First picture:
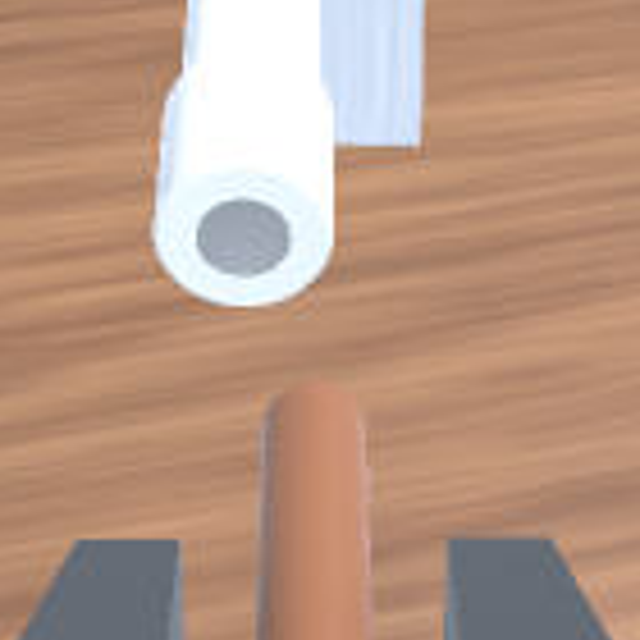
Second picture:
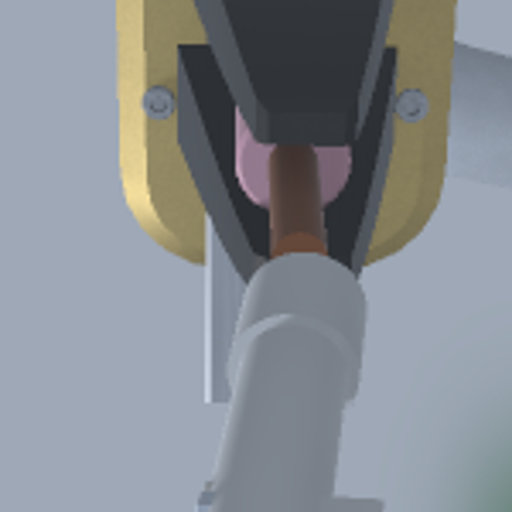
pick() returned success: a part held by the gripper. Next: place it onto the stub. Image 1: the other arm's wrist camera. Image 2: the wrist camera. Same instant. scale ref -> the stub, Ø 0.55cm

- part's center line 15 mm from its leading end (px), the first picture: (248, 101)
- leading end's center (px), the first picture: (243, 238)
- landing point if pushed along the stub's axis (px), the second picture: (299, 219)
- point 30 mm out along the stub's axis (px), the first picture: (312, 160)
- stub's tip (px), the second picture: (299, 258)

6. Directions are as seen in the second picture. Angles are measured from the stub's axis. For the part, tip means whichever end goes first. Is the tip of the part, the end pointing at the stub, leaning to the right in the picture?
Yes
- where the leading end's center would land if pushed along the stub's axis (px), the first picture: (235, 425)
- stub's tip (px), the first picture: (313, 427)
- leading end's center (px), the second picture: (305, 307)
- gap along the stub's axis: 19.9 mm

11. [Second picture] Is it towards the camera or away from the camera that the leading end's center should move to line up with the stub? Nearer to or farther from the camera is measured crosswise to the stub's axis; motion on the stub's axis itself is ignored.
away
